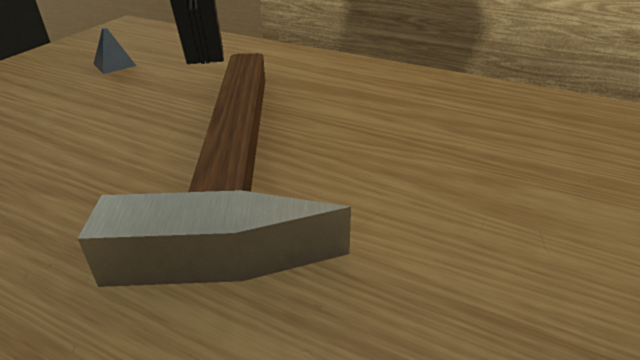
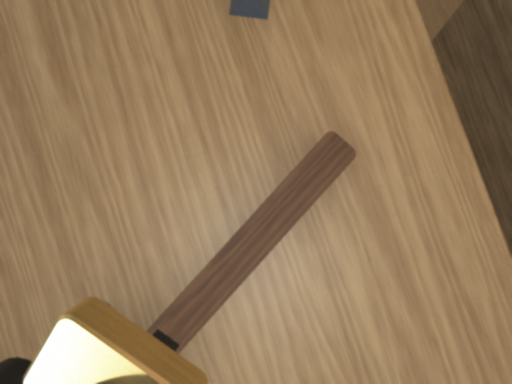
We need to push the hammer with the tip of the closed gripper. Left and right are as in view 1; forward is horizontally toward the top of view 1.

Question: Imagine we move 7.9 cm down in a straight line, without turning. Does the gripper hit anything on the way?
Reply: Yes.
